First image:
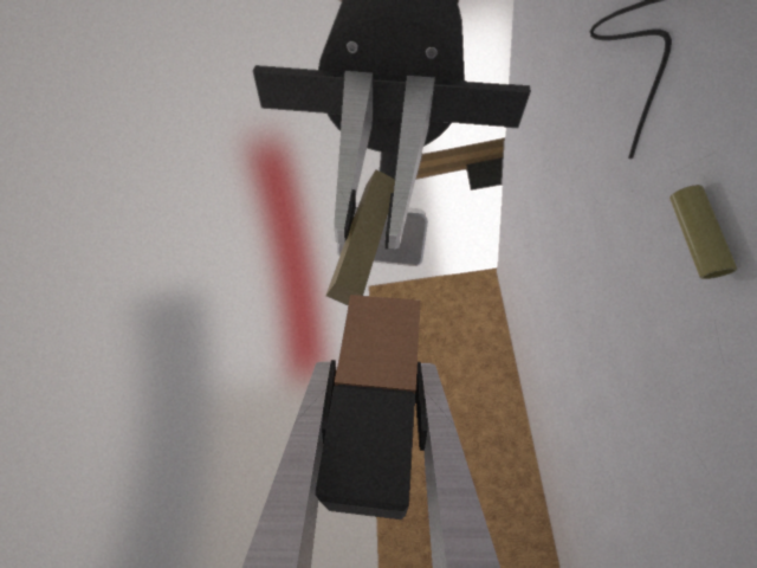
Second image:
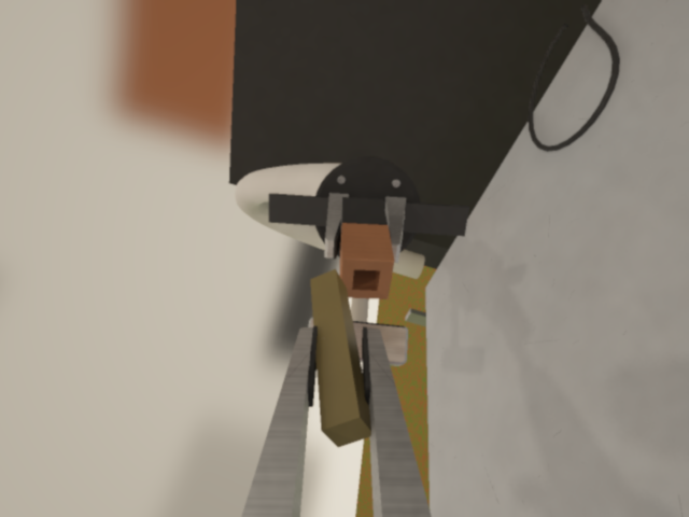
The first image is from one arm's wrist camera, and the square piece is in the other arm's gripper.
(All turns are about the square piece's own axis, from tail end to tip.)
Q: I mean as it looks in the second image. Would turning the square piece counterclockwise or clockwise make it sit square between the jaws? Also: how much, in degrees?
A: 24 degrees clockwise
